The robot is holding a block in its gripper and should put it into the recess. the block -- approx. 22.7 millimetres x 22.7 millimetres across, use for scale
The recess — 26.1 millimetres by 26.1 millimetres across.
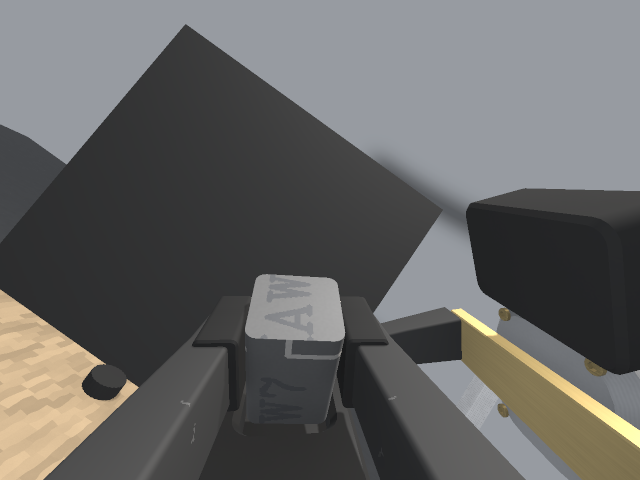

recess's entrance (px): [285, 395]
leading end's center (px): [288, 385]
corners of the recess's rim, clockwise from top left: [249, 372], [322, 370], [332, 426], [236, 431]
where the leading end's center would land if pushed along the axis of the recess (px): [288, 399]
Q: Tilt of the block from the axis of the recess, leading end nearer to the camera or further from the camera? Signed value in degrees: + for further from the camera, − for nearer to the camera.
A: 21.5
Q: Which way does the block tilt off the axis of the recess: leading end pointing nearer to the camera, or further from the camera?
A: further
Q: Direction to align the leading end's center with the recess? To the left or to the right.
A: left
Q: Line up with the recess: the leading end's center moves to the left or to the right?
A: left
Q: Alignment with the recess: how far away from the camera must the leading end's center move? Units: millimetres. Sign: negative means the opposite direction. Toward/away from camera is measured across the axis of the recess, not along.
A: 1.8
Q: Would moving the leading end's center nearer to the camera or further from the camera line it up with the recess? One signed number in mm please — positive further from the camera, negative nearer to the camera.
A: 1.8
